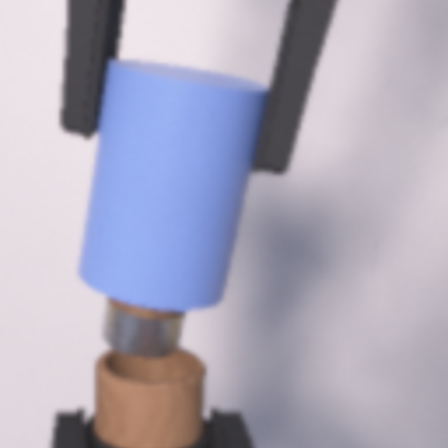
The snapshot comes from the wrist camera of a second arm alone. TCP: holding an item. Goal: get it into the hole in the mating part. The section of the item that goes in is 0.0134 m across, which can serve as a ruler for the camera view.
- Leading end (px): [139, 342]
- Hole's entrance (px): [150, 362]
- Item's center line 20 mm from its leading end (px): [160, 228]
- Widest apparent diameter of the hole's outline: 91 px
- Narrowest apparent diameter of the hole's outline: 35 px
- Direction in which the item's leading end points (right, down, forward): [-0.16, 0.92, 0.37]
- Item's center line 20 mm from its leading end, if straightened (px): [141, 225]
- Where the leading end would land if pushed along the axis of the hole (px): [139, 358]

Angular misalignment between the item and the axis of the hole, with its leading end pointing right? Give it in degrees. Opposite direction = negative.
-9

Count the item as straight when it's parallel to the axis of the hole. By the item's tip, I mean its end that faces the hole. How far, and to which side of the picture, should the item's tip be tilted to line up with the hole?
9° to the right

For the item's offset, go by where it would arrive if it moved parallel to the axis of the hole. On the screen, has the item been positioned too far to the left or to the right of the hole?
It has been positioned too far to the left.
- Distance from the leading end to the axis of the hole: 2.6 mm
